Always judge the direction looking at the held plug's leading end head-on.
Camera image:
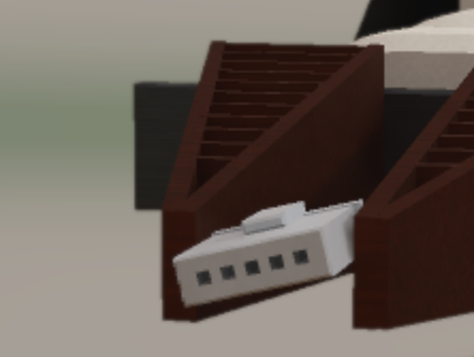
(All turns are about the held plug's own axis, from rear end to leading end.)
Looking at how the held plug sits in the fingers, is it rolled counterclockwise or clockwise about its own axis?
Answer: counterclockwise
